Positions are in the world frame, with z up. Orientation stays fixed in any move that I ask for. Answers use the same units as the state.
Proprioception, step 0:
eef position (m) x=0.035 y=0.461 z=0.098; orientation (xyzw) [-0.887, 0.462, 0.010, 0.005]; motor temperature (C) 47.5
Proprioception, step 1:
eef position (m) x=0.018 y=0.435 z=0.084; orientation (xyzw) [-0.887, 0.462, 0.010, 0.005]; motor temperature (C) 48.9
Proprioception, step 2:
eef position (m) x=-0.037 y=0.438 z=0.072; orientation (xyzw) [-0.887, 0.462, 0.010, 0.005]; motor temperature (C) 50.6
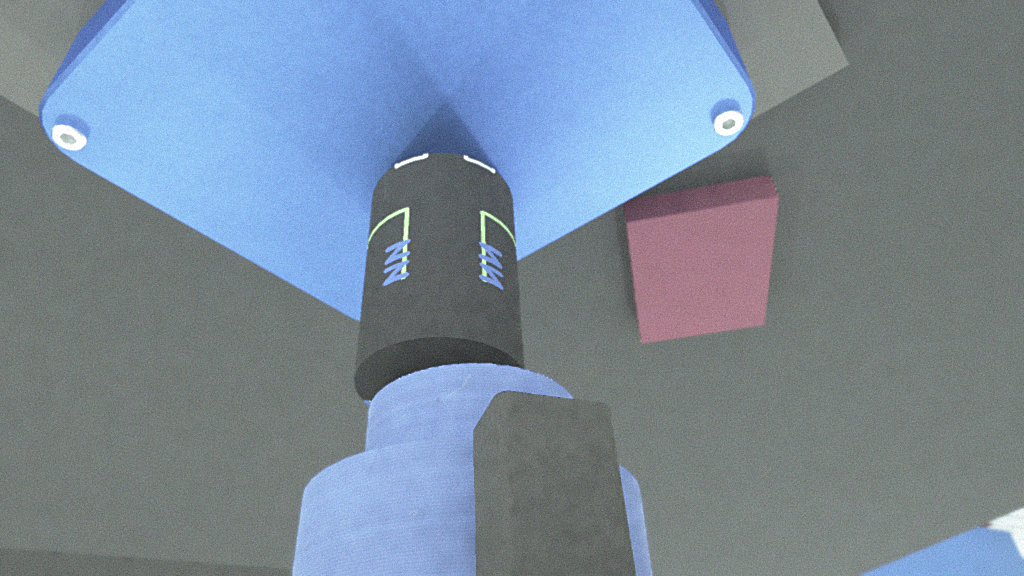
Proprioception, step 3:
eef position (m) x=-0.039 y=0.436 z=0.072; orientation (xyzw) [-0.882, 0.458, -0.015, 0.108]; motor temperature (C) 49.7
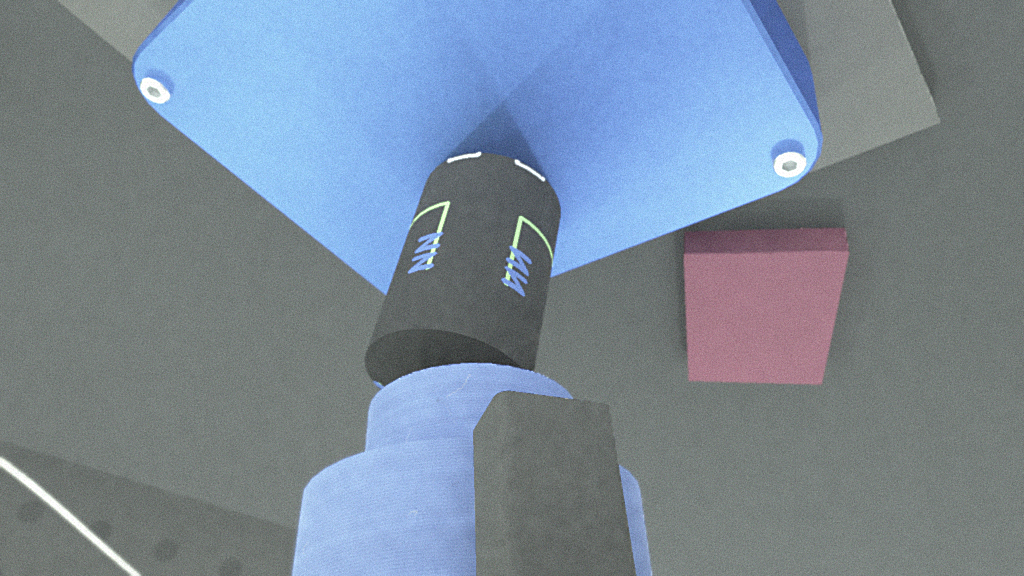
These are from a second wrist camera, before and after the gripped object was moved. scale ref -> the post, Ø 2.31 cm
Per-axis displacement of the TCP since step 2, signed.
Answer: x=-0.002 y=-0.002 z=0.000

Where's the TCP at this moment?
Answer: x=-0.039 y=0.436 z=0.072

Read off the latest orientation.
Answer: [-0.882, 0.458, -0.015, 0.108]

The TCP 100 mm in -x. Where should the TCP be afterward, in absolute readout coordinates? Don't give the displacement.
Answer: x=-0.139 y=0.436 z=0.072
